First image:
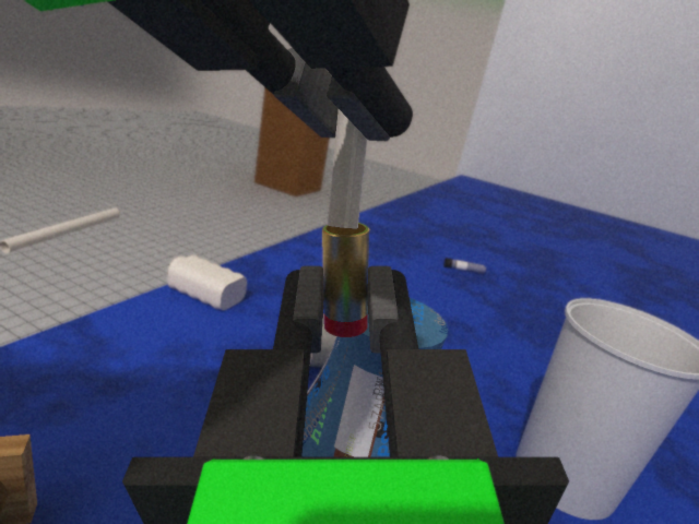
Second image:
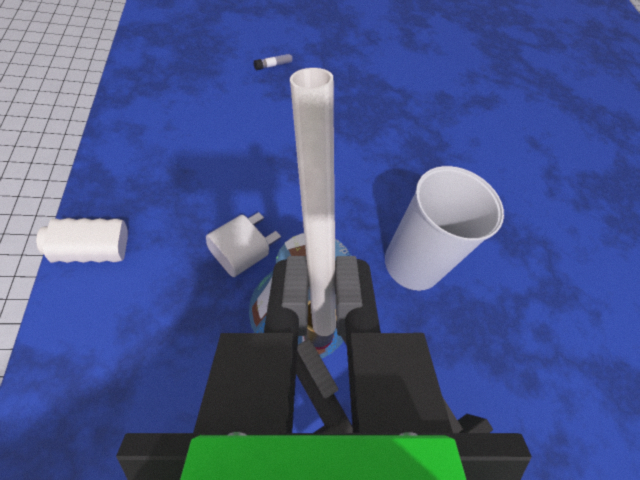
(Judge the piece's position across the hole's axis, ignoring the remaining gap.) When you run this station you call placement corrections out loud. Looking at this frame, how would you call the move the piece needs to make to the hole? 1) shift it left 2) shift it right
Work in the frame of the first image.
2

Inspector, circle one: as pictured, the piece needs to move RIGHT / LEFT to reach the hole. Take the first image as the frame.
Right

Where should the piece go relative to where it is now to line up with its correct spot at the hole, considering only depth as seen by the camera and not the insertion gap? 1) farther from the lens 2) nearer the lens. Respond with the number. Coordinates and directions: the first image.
1

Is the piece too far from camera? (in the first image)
No

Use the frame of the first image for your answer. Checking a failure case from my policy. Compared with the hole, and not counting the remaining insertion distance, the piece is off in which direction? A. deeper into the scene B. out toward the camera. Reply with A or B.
B

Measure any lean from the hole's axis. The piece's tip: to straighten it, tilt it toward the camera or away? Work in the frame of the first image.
Away, by 14°.

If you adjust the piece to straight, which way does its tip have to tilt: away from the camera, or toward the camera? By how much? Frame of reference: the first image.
Away from the camera, 14 degrees

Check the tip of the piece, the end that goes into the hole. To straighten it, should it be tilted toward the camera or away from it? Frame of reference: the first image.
Away from it

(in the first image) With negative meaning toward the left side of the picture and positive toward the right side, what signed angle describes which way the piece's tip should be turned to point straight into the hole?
+6°
